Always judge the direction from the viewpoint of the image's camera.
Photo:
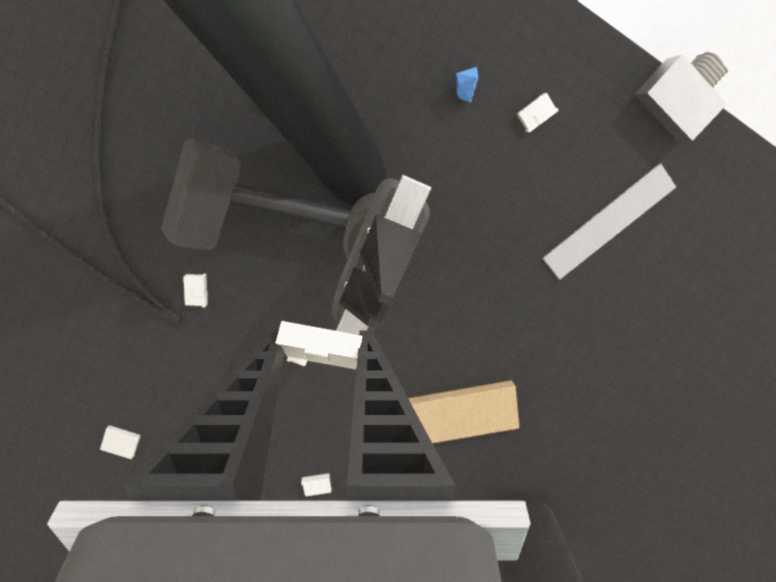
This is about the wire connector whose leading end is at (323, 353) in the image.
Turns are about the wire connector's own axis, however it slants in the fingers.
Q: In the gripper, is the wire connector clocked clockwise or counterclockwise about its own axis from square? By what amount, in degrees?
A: clockwise, 10°
